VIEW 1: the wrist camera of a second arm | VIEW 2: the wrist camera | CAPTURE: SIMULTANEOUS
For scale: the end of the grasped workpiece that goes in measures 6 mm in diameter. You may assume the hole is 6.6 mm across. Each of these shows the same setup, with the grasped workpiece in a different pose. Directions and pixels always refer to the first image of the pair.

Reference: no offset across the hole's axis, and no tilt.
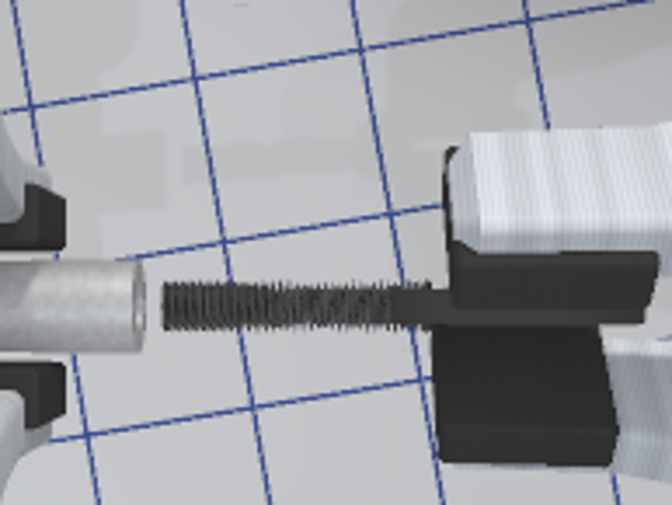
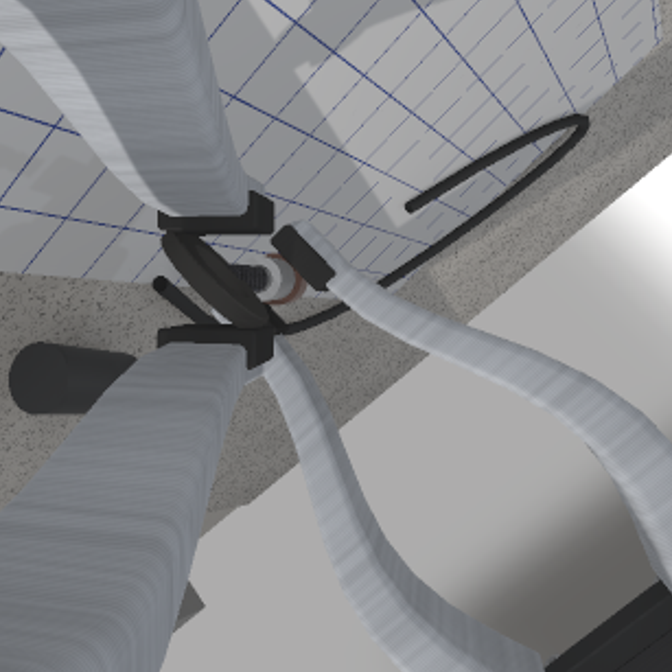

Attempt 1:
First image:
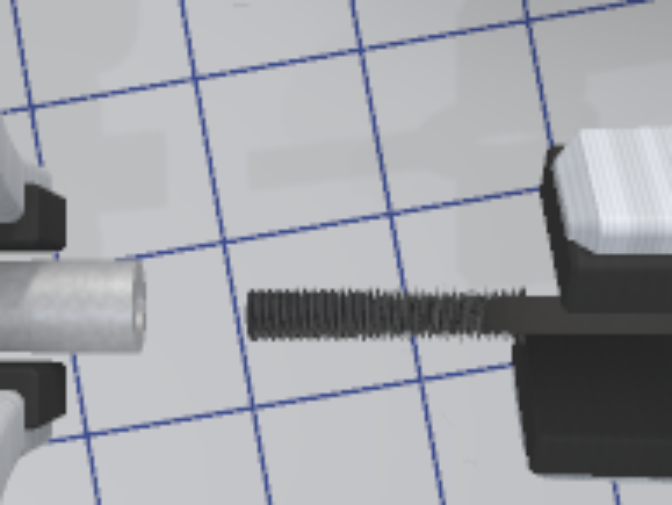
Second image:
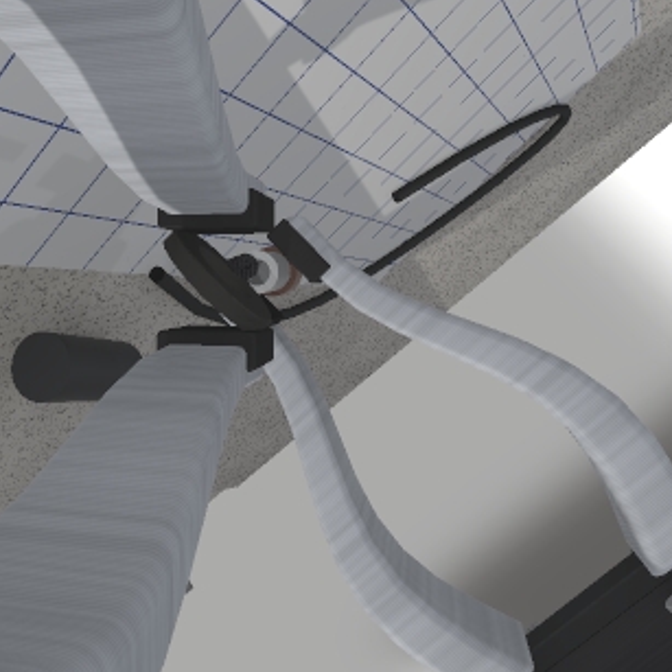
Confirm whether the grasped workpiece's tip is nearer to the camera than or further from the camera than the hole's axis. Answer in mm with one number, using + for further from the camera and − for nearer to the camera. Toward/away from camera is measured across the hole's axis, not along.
+1.3

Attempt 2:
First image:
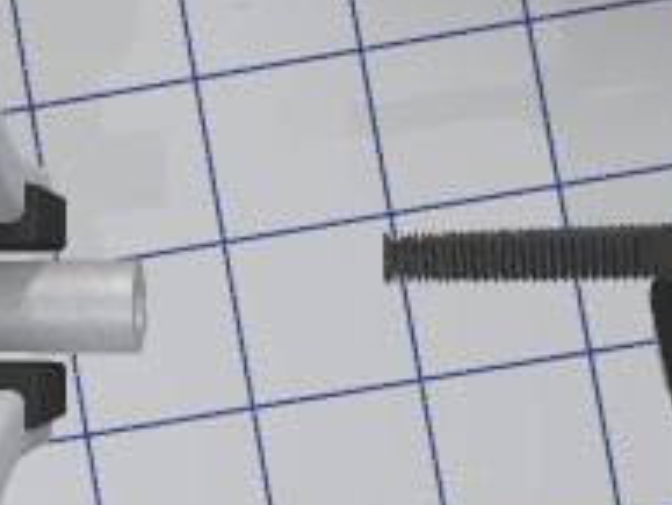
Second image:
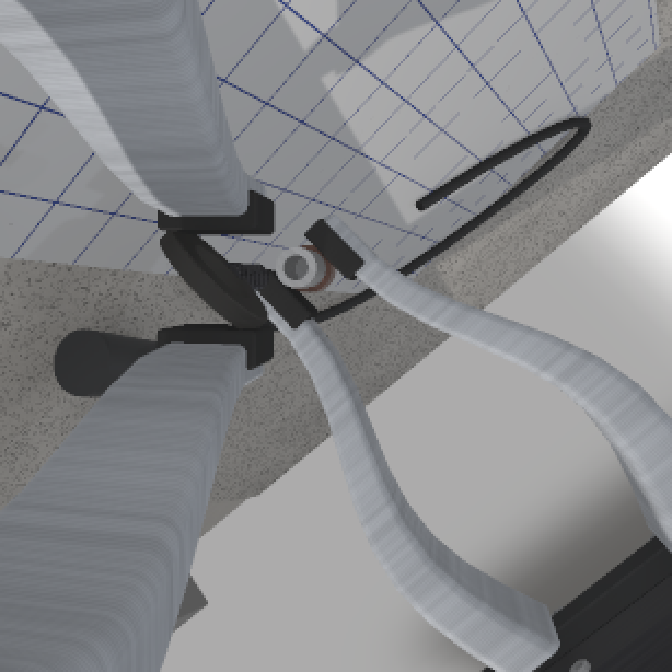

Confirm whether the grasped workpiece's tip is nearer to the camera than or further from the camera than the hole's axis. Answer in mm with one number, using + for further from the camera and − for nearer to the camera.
+1.5

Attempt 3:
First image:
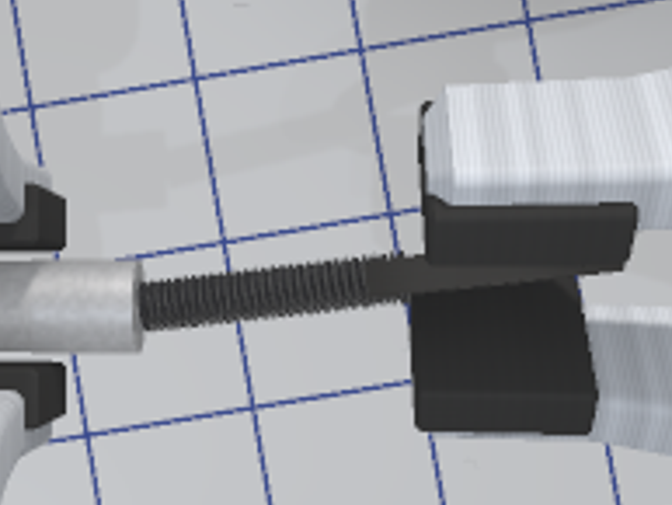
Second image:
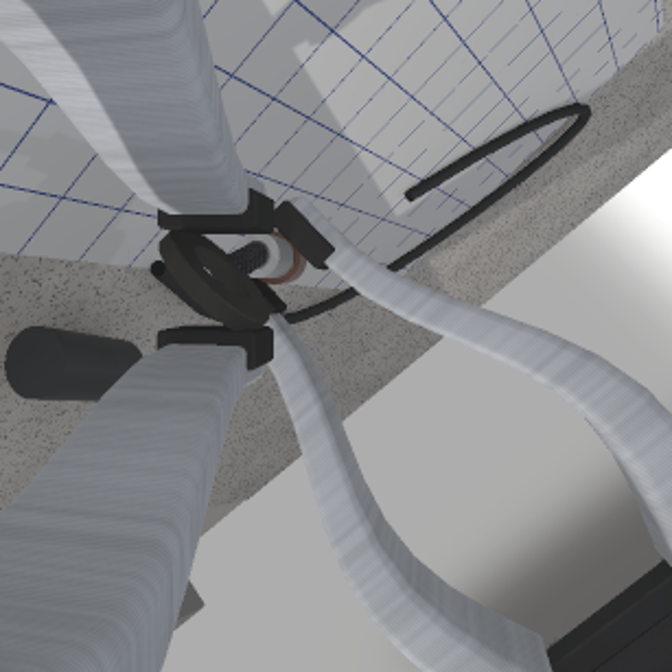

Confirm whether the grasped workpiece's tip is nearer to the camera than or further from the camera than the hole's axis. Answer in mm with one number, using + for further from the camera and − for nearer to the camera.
+0.1
